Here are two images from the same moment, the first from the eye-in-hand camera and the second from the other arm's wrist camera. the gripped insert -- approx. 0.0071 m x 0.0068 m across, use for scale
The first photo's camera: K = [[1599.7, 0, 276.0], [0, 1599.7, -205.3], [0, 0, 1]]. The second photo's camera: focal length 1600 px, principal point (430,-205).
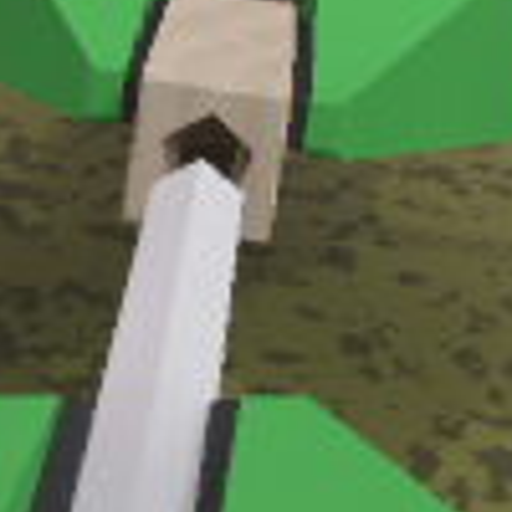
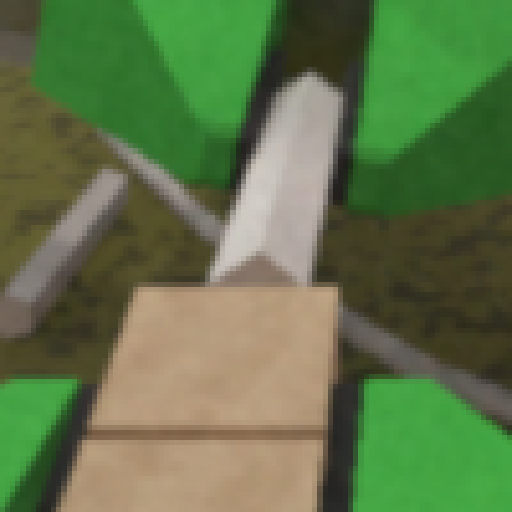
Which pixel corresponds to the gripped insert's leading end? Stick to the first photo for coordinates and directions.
(196,202)

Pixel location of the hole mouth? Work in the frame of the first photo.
(205,160)

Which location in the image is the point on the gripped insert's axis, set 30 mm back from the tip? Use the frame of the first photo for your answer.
(154,428)

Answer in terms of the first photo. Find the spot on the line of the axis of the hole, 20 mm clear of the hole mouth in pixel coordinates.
(189,247)

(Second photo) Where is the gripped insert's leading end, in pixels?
(257,301)

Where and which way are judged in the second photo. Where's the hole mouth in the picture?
(240,378)

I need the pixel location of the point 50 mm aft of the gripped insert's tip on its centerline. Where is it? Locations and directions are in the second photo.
(307,115)

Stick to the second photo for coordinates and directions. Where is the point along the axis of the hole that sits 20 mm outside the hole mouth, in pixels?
(268,238)

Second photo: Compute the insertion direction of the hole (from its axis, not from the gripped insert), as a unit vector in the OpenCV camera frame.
[0.01, 0.19, -0.98]

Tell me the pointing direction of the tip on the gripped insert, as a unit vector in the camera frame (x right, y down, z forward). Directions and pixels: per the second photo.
[0.00, 0.07, -1.00]

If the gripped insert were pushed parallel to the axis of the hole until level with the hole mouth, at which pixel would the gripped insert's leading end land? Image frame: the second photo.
(241,379)

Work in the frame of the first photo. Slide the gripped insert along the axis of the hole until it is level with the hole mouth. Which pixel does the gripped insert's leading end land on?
(204,161)

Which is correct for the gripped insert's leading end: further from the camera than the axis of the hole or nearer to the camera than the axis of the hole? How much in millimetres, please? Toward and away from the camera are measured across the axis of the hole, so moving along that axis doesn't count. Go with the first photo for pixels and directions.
Further, 0.1 mm

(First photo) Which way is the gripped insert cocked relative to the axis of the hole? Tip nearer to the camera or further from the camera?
Nearer

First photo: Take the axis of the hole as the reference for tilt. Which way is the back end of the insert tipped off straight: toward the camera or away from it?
The back end is tipped away from the camera.
